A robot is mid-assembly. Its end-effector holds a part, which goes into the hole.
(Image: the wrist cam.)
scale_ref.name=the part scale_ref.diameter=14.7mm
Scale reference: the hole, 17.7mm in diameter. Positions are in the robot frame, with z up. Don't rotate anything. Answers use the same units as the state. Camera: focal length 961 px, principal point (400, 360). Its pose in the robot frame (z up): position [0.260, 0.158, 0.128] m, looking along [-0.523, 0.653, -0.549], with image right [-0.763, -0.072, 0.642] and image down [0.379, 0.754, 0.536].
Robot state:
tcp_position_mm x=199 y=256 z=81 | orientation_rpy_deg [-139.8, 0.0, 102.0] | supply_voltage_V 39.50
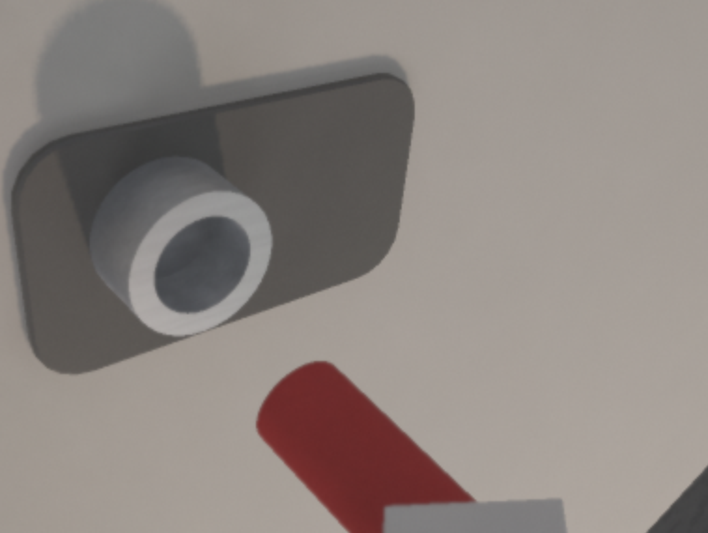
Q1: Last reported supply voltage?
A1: 39.50 V
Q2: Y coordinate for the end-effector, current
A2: 256
